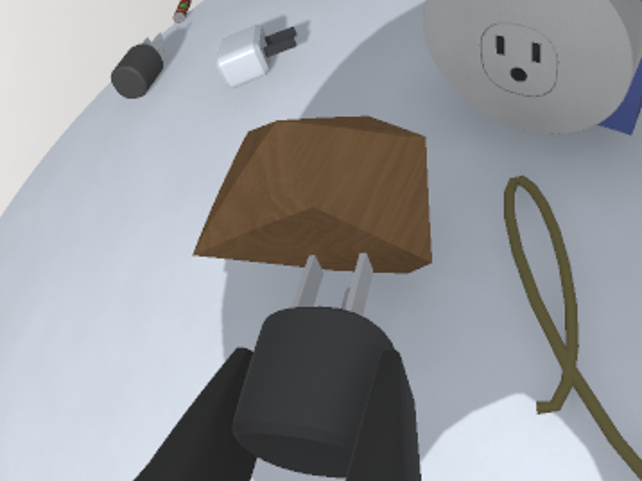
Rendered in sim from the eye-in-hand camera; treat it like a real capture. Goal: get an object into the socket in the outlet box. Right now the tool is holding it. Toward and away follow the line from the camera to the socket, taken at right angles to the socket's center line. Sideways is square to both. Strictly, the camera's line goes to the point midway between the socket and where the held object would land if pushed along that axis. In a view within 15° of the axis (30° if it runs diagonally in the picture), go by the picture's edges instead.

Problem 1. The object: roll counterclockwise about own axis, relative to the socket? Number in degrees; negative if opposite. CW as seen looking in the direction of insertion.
3

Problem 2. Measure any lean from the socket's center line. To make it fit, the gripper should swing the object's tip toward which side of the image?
Right

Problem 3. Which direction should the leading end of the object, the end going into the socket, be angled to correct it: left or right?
right

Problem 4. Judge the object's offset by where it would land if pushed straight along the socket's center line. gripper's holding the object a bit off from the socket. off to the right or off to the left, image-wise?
to the left

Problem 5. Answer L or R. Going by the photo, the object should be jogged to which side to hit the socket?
R

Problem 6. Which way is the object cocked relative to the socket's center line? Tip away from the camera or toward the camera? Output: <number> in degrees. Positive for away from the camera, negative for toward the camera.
21
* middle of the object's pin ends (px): x=348, y=276
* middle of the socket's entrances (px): x=518, y=61
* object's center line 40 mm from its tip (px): x=310, y=436
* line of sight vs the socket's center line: 41°
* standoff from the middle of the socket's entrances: 92 mm
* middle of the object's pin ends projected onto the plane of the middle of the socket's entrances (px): x=501, y=54
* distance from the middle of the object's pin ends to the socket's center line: 6 mm
